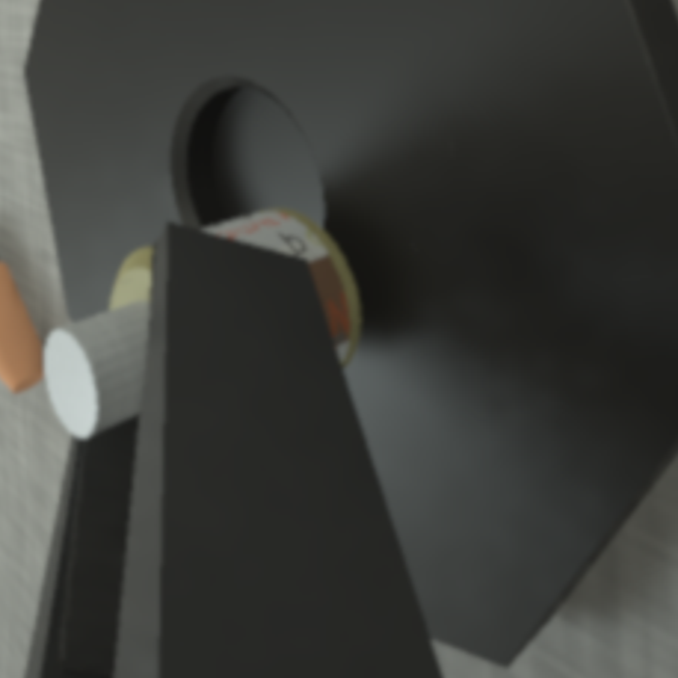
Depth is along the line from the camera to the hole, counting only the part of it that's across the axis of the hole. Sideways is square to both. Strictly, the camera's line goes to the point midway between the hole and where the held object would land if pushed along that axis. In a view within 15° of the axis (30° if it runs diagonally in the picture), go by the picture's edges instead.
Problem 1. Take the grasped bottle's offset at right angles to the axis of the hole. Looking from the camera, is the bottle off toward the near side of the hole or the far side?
Near side
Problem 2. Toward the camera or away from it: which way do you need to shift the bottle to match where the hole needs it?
Away
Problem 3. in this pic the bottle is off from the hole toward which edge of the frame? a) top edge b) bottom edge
b
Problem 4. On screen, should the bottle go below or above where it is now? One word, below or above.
above
